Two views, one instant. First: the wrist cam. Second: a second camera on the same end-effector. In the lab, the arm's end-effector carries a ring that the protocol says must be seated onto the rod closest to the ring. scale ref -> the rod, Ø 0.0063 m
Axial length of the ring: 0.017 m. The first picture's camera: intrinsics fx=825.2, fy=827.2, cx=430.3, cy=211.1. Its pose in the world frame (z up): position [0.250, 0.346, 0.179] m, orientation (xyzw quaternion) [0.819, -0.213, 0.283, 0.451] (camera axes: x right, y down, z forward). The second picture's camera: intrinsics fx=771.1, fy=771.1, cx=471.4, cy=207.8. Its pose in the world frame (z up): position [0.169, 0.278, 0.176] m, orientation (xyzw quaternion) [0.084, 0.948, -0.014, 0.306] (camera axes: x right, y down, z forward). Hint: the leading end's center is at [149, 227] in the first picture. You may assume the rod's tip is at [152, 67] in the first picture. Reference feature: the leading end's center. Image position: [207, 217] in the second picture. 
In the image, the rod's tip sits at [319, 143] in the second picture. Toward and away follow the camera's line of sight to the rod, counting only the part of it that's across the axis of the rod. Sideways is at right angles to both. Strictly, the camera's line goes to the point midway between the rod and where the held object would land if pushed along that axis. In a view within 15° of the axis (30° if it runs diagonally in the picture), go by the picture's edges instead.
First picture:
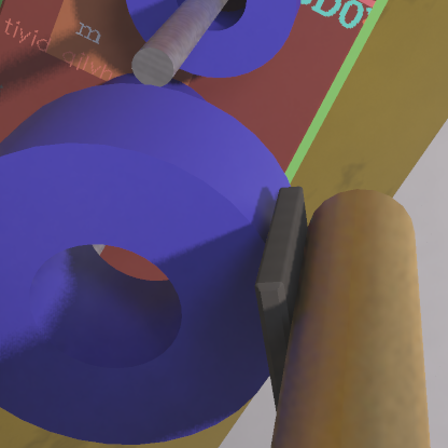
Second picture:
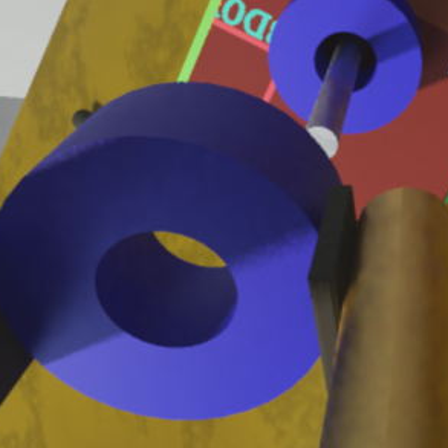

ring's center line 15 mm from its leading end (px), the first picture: [111, 298]
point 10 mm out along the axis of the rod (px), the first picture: [135, 88]
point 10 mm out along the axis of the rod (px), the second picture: [311, 167]
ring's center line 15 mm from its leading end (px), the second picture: [172, 282]
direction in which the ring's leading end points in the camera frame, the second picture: [-0.05, -0.46, 0.89]
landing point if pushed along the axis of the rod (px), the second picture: [266, 107]
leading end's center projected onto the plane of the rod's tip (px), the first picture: [212, 108]
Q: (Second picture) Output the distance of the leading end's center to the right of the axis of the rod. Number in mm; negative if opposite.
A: -10.4
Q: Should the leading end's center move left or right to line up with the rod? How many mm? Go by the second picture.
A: right, 10.4 mm
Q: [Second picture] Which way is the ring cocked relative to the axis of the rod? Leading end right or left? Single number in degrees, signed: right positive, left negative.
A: 0.0
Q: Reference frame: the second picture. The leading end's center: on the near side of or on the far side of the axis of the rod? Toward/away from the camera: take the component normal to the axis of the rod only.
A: near side
